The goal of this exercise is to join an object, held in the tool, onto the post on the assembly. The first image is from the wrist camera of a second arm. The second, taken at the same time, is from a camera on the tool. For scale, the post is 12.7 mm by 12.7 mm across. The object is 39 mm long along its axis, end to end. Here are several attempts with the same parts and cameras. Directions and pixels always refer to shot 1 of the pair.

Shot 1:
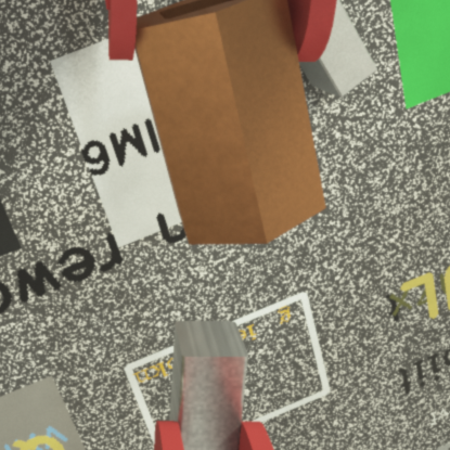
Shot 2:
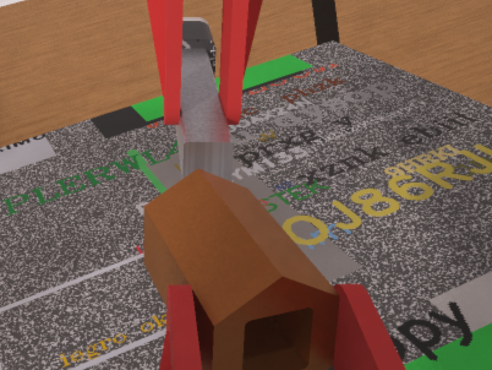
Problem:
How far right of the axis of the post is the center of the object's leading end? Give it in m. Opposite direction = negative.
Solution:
+0.0052

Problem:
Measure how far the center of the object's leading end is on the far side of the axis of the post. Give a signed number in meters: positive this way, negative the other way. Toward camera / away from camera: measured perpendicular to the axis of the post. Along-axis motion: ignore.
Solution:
+0.0012

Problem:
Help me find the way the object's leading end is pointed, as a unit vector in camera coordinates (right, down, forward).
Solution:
[0.28, 0.90, 0.32]

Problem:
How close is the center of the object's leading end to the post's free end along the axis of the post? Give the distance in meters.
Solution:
0.0269 m

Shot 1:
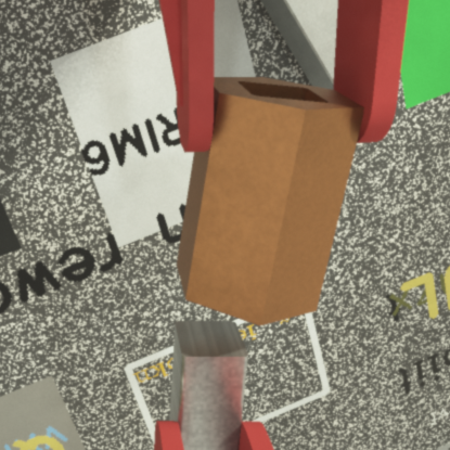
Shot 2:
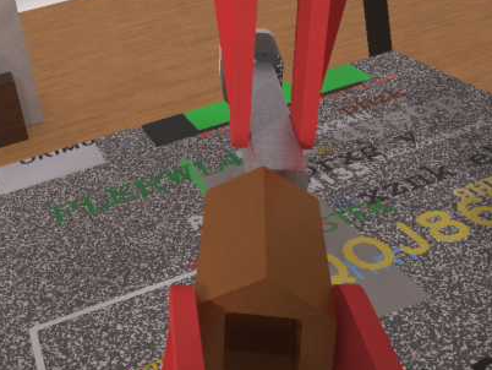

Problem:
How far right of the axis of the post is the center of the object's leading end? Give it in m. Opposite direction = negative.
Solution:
+0.0055

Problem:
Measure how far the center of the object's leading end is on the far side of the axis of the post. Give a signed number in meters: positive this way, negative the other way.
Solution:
+0.0022

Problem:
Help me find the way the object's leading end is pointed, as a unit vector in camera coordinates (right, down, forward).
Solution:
[-0.10, 0.94, 0.33]

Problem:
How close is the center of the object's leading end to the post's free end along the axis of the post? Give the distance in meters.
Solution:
0.0107 m

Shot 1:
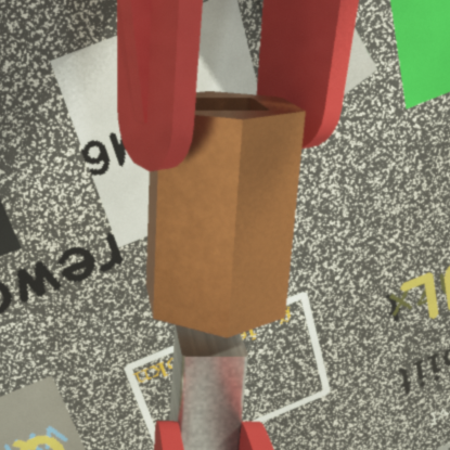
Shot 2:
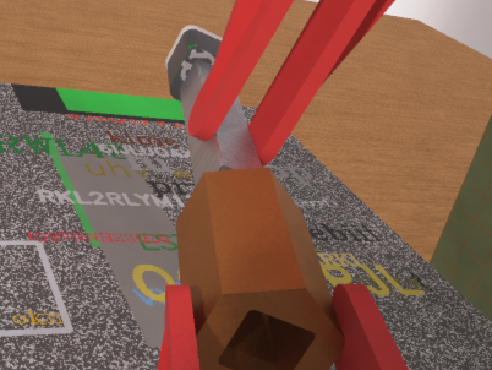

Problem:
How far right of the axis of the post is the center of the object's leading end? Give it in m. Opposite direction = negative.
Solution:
-0.0002

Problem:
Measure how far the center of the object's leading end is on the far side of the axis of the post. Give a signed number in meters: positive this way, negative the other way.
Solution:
0.0000

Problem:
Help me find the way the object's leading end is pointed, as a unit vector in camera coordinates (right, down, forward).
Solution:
[0.00, 0.96, 0.29]

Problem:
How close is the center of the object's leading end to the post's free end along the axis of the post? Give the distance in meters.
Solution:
0.0082 m

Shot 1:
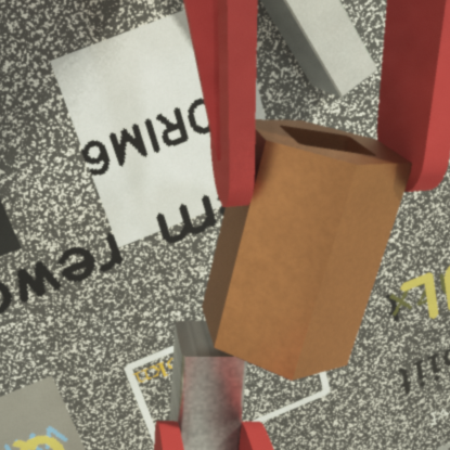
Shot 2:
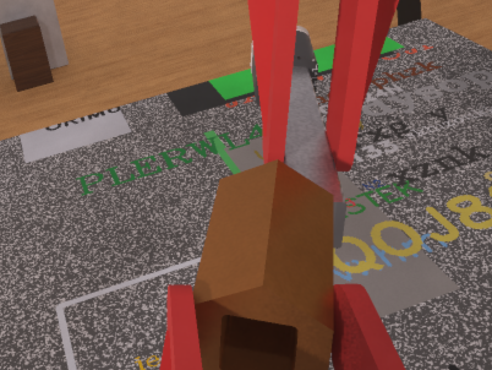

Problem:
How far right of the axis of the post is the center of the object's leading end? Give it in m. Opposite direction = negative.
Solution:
+0.0113

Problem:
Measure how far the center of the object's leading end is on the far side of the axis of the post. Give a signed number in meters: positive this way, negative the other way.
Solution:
-0.0027

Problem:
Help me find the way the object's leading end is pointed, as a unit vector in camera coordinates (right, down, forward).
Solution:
[-0.16, 0.93, 0.32]

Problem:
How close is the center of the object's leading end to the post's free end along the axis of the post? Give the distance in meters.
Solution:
0.0039 m
